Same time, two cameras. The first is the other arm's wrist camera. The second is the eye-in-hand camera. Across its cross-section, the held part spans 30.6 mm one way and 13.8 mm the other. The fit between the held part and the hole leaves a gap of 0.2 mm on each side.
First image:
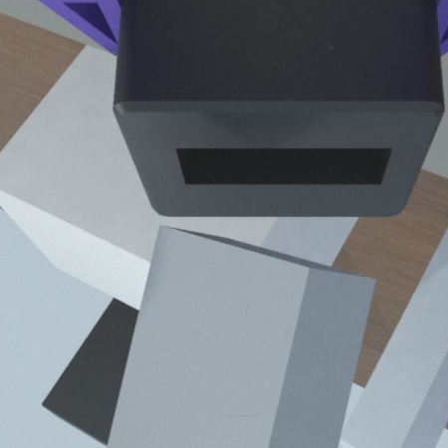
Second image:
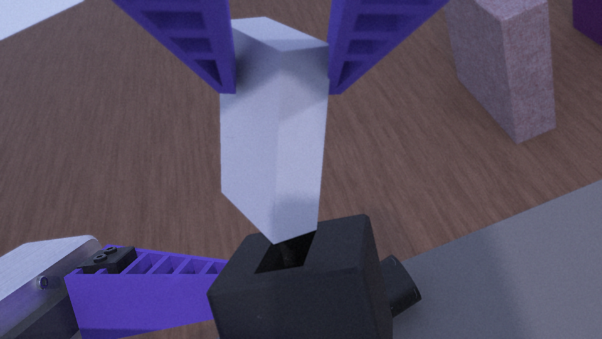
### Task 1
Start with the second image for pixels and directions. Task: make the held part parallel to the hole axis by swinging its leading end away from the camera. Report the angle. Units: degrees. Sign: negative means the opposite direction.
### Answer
-19
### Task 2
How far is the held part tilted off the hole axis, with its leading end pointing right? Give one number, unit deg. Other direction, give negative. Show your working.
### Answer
Leading end at (266, 209)
50 mm back along its center line: (272, 36)
If it were straight, that would be at (220, 36)
The difference has a component of 48.2 px right
At about 3.89 px/mm, that's 48.2 / 3.89 = 12.4 mm
Its tail end leans asin(12.4 / 50) = 14° that way, so its leading end points left
So: -14
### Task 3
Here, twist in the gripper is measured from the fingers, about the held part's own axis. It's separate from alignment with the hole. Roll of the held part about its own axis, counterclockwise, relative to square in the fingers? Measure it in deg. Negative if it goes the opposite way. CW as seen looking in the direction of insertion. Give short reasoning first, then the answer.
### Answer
Across its leading end, its midline runs from (245, 216) to (286, 203)
Square in the fingers, that would run from (242, 209) to (290, 210)
So it's rolled about 32° counterclockwise
So: 32
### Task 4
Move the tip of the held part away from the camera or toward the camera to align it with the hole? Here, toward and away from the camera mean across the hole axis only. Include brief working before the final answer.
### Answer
The second image: leading end at (266, 209), hole at (288, 248)
The first image: leading end at (262, 250), hole at (283, 167)
Let g be the gap along the axis, d the offset away from the second image's camera, and s the offset to the right in the second image
s ≈ -3.2 mm
In the second image it looks 12.3 mm out along the axis: 0.94 g + 0.33 d = 12.3
In the first image it looks -3.0 mm across the axis (right is positive): 0.96 d + 0.28 s = -3.0
Solving: g = 13.9 mm, d = -2.2 mm
So: away
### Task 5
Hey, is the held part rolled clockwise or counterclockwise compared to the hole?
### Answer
counterclockwise
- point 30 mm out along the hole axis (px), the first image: (284, 369)
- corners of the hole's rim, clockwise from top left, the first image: (175, 148), (392, 148), (381, 184), (185, 184)
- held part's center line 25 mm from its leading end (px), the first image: (222, 424)
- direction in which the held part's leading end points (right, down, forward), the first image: [0.23, -0.97, 0.04]
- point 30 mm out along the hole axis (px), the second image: (263, 152)
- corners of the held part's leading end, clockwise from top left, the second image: (221, 191), (260, 181), (316, 229), (273, 244)
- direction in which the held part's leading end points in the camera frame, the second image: [-0.06, 0.88, 0.47]
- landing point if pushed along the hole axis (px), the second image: (278, 253)
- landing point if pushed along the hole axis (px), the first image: (263, 160)
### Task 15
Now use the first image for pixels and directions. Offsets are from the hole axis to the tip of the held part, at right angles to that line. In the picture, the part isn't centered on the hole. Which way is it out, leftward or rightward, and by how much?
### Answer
Leftward, 3.0 mm
